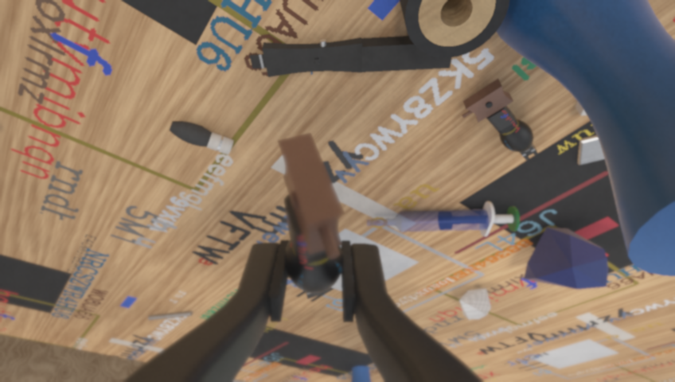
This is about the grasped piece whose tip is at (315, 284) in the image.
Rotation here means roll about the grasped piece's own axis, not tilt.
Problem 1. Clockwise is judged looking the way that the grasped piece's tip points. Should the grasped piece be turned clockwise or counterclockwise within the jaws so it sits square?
clockwise

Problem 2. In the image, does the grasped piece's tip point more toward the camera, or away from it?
away
